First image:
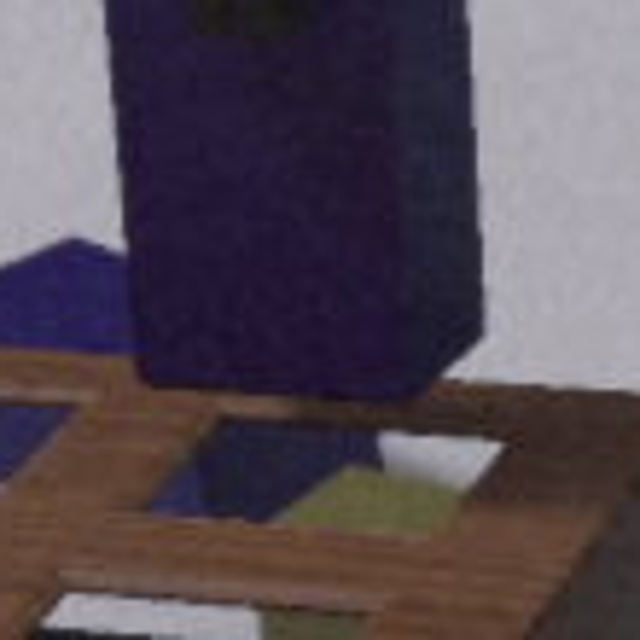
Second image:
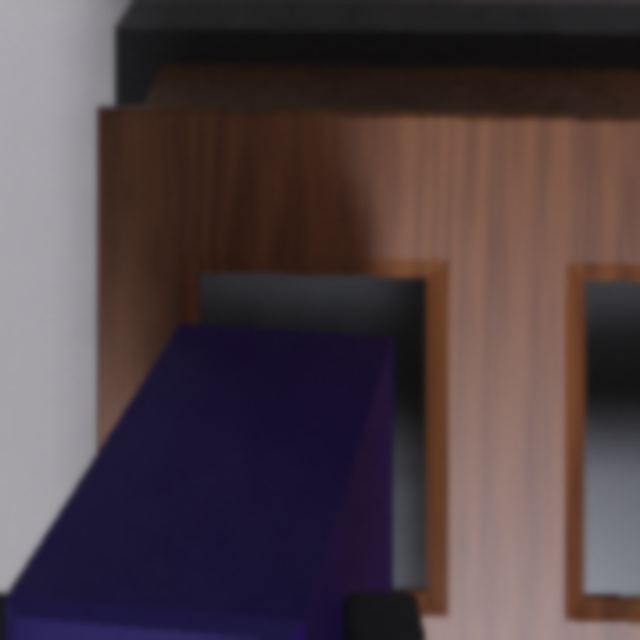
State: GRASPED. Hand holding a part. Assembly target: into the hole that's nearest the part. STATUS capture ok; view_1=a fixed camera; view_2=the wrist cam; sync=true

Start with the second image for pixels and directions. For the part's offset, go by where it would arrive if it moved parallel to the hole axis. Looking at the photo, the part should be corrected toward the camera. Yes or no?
Yes
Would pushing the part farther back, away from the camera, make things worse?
Yes
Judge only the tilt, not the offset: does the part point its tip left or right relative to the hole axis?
Right
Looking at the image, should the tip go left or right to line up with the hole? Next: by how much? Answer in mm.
Right, 2.2 mm
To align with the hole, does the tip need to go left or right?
Right
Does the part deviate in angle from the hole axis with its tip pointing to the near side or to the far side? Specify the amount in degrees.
Near side, 1 degree
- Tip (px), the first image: (313, 367)
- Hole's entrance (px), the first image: (322, 465)
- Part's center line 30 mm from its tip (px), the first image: (292, 65)
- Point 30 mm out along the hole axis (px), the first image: (287, 180)
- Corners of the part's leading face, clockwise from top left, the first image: (150, 388), (225, 331), (474, 347), (407, 405)
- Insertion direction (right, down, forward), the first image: [0.09, 0.86, 0.51]
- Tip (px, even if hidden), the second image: (287, 478)
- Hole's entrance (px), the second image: (312, 435)
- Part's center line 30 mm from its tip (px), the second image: (230, 623)
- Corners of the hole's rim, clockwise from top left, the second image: (198, 275), (427, 279), (427, 596), (198, 588)
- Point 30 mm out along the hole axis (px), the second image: (305, 566)
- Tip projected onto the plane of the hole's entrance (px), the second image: (290, 441)
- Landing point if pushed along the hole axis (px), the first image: (324, 455)
